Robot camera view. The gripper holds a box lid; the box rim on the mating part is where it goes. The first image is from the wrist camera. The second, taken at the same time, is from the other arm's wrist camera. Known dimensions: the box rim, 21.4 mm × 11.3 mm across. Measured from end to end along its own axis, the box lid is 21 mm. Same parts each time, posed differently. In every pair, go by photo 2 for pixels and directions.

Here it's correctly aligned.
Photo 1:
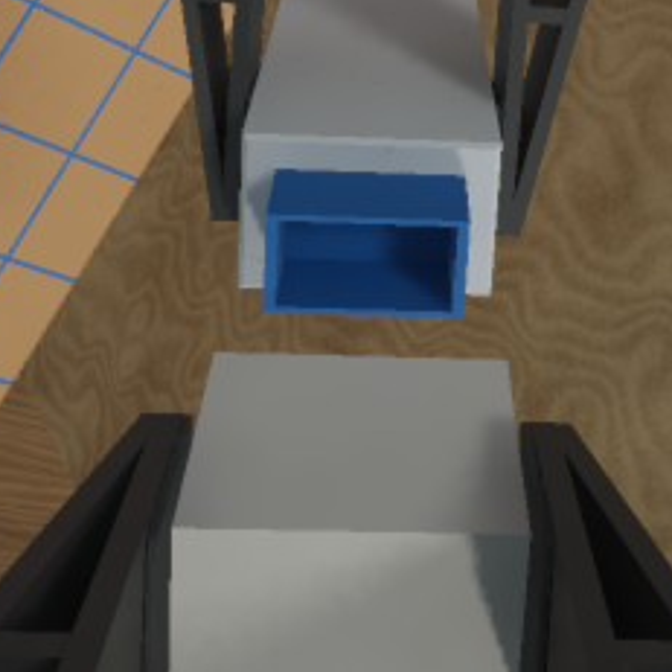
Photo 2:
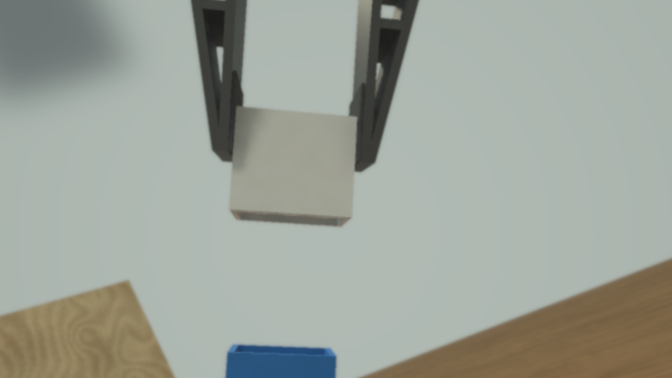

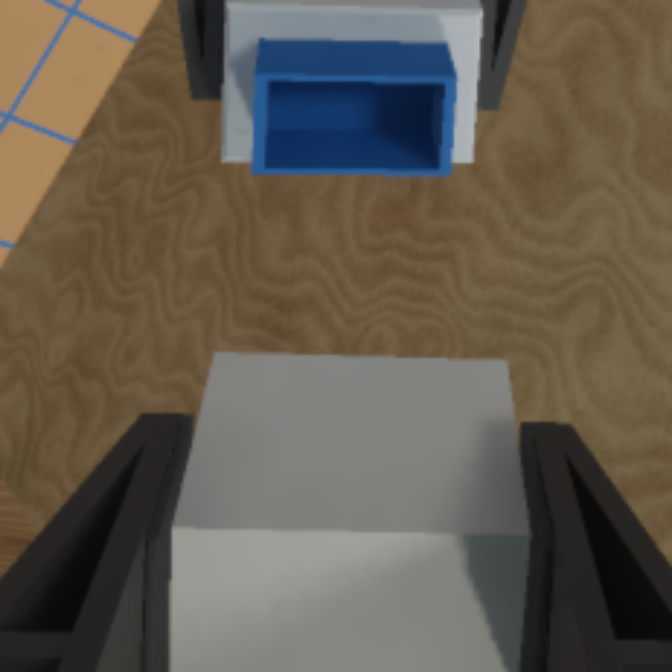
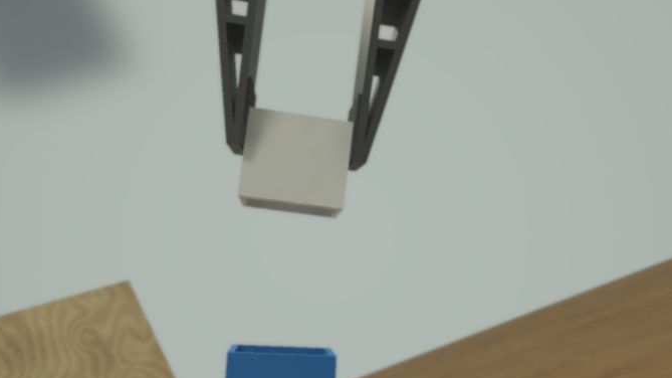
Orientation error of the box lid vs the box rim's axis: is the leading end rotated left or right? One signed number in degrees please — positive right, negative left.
-4
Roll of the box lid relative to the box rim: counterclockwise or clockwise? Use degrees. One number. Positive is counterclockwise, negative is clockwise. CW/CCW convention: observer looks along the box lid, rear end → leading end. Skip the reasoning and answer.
0
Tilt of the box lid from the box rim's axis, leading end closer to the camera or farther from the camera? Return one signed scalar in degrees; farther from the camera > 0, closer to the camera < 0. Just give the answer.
0
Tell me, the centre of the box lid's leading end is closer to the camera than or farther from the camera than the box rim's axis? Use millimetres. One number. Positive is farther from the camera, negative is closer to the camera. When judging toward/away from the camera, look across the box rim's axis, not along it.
+13.9
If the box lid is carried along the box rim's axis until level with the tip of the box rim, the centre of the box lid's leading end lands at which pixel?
[281, 341]
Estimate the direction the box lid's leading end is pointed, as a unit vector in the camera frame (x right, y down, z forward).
[-0.11, 0.99, -0.11]

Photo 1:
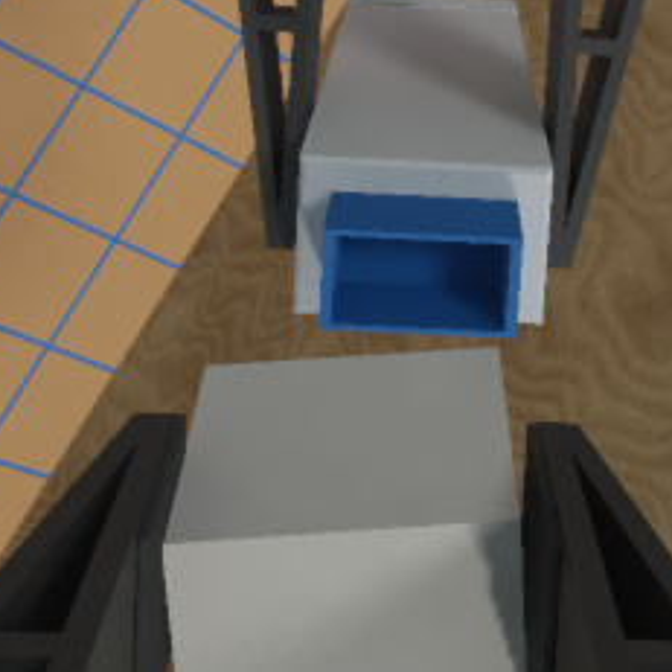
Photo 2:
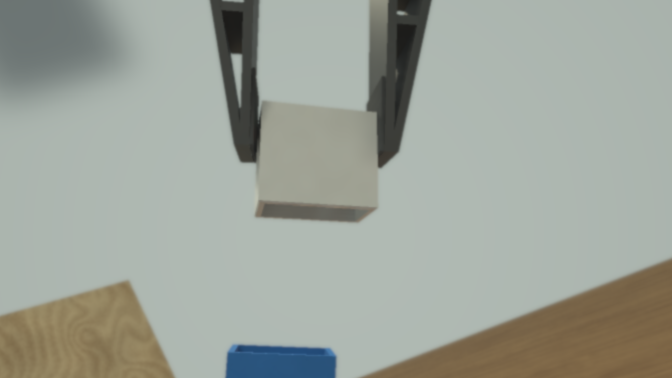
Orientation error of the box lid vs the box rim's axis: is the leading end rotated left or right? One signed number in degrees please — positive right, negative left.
+2
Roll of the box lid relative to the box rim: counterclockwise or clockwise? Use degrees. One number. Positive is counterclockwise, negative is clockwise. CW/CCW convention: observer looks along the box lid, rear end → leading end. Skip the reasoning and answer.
+6
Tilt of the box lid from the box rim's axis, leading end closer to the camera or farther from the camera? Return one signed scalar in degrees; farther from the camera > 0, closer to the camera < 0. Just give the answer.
-5
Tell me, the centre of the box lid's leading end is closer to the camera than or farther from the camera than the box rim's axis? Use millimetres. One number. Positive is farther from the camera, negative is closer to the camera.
+0.1
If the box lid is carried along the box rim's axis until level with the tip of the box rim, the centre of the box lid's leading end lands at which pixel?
[305, 350]
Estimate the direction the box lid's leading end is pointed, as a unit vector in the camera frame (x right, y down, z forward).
[-0.01, 0.98, -0.19]

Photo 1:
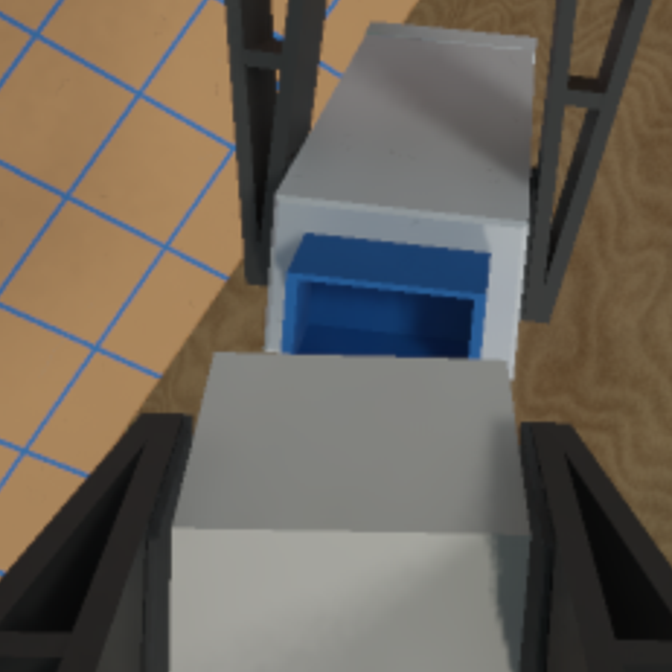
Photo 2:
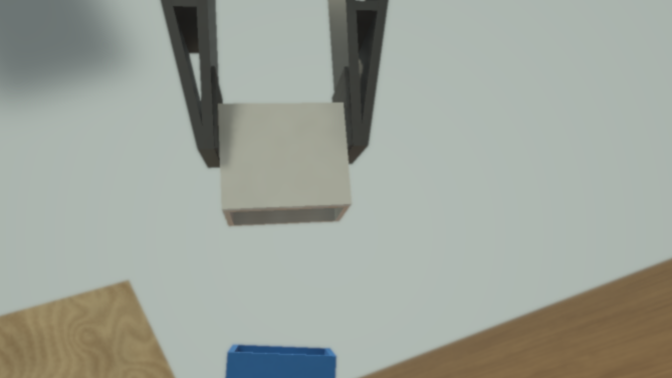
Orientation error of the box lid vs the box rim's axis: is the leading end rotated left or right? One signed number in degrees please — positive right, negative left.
+7
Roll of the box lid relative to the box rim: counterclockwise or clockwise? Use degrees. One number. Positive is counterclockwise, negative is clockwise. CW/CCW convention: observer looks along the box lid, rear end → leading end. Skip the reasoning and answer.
+1
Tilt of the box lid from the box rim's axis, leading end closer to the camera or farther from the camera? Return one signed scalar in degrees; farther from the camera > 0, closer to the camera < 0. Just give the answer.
-5
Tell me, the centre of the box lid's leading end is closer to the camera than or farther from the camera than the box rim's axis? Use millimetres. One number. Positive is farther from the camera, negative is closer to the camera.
-4.9
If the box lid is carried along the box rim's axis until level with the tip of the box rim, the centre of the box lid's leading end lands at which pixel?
[277, 353]
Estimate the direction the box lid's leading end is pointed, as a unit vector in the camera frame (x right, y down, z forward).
[0.07, 0.98, -0.18]

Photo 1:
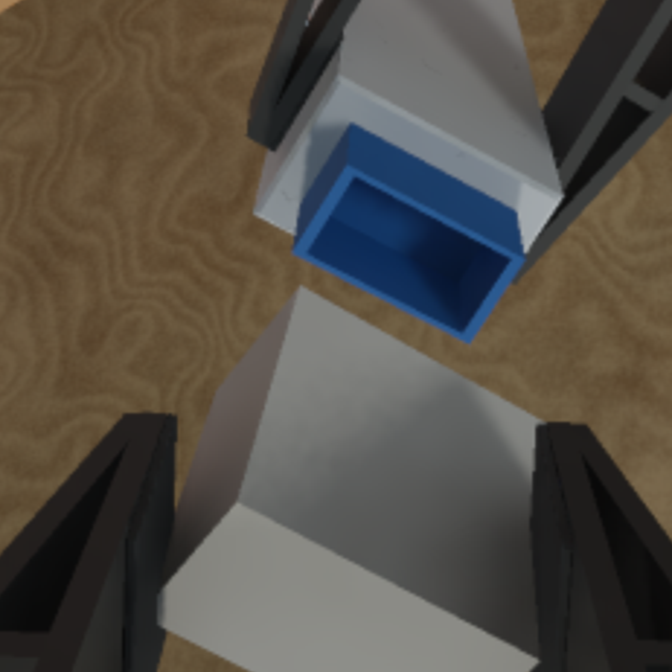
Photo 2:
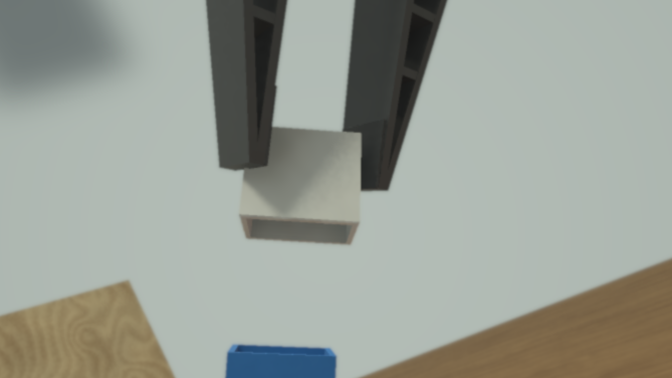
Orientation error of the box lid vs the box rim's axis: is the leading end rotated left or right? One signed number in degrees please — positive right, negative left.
0
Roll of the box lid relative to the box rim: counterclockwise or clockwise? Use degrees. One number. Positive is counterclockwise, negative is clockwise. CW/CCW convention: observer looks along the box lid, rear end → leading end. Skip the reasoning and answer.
-2
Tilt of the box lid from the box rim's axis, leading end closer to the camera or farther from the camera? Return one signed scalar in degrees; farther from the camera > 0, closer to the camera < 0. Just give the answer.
-14
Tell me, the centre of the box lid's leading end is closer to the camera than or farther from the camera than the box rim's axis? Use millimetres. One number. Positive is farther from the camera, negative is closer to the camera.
+1.4
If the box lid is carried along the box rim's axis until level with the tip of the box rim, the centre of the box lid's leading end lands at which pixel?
[292, 349]
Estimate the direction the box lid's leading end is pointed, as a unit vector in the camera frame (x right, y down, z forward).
[-0.04, 0.94, -0.34]

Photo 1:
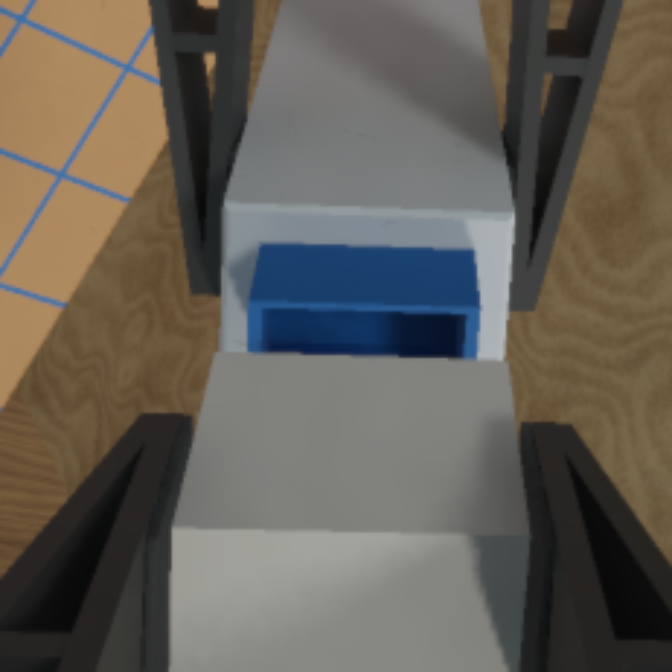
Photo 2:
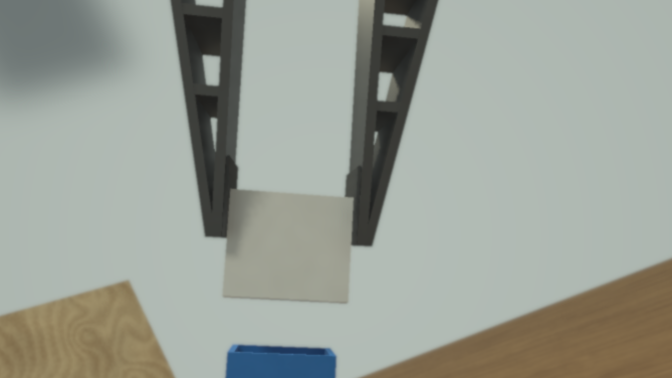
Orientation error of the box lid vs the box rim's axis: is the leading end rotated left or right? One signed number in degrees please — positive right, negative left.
0
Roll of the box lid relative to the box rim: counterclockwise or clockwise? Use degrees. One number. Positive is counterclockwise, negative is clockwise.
0
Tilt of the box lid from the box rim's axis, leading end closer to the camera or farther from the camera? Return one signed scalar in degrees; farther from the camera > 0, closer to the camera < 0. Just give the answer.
0
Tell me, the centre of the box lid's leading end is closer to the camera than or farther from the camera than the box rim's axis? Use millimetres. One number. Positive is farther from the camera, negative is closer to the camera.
0.0
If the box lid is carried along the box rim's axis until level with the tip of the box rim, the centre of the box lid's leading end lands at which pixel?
[282, 349]
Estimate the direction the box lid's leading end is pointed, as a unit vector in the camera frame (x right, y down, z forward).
[-0.05, 0.99, -0.11]
